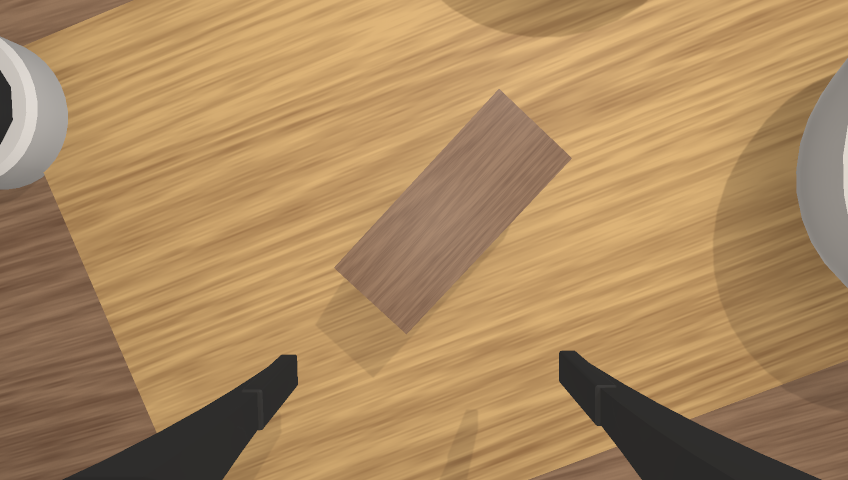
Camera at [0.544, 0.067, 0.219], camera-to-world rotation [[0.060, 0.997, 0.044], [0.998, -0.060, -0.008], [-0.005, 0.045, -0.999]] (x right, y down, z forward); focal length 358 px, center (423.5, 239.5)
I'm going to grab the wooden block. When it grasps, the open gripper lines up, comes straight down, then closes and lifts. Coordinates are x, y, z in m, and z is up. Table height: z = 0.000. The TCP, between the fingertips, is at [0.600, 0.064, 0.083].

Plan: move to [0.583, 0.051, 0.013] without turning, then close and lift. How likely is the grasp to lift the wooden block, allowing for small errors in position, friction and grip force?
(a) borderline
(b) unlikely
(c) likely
b

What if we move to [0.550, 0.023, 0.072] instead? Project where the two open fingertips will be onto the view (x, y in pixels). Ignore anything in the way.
[198, 247] and [443, 243]

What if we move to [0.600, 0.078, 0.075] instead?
[338, 360] and [585, 356]

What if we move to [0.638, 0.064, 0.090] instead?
[298, 479] and [570, 476]

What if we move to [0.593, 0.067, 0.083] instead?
[304, 352] and [565, 349]

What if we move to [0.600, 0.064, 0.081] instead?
[299, 367] and [556, 364]

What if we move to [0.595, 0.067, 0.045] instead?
[330, 328] and [535, 325]

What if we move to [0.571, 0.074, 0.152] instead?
[206, 364] and [733, 357]

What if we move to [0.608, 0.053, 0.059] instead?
[292, 368] and [514, 365]
